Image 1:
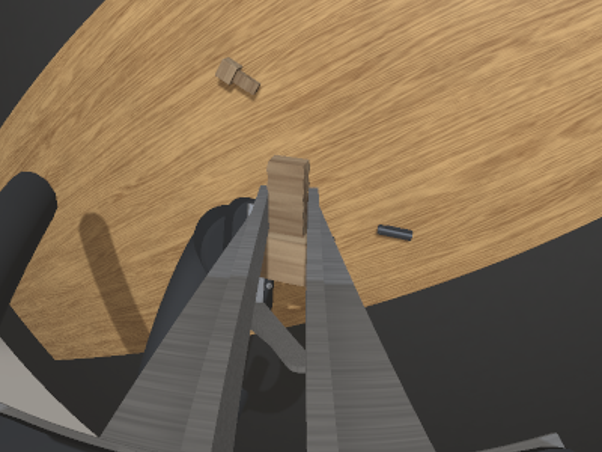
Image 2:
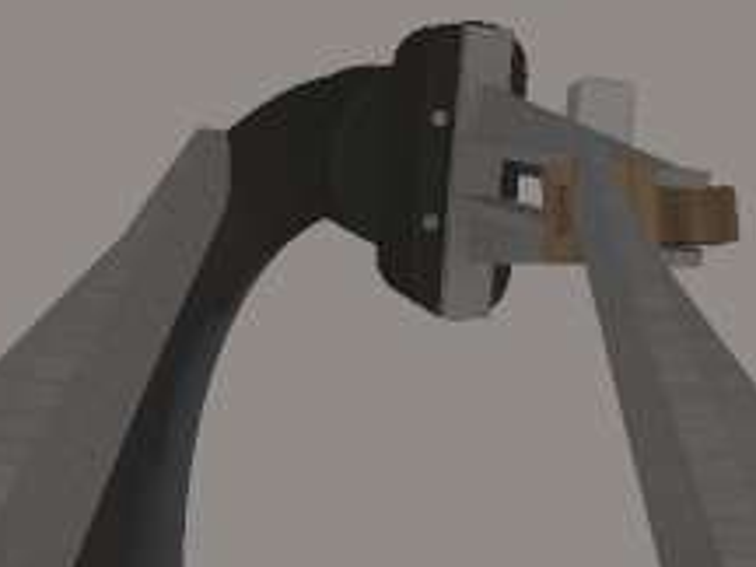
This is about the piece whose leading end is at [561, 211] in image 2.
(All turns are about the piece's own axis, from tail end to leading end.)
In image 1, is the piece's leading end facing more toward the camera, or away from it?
away
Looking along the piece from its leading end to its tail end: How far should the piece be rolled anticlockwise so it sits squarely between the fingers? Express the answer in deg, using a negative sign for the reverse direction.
-15
